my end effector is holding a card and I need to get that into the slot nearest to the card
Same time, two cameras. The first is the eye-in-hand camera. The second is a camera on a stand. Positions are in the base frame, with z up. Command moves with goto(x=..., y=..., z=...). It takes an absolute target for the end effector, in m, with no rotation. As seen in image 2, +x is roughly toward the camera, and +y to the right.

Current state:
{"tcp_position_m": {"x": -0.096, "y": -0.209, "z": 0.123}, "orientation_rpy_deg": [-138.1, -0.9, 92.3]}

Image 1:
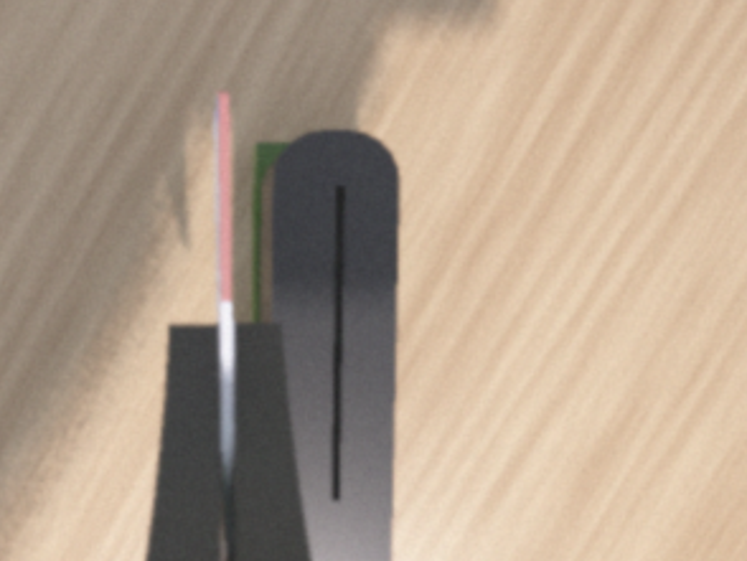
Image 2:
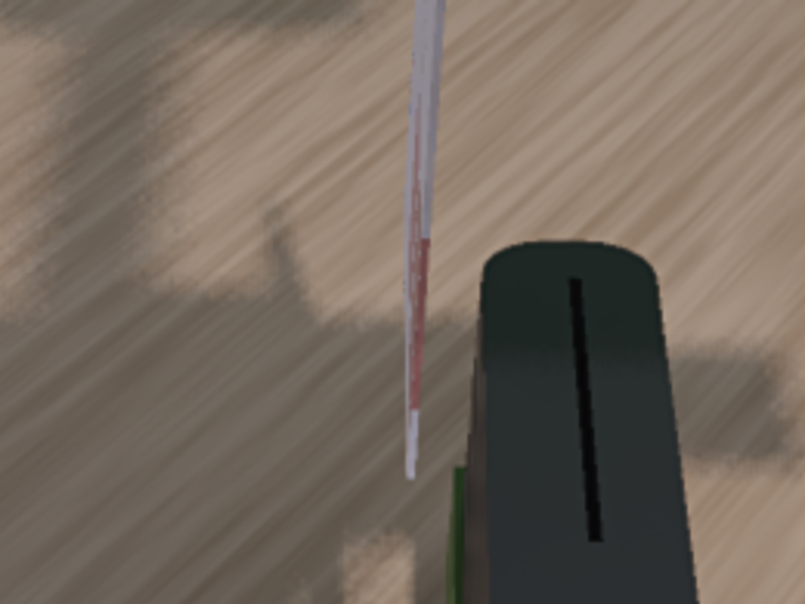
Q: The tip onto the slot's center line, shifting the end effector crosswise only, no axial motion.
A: goto(x=-0.086, y=-0.188, z=0.123)
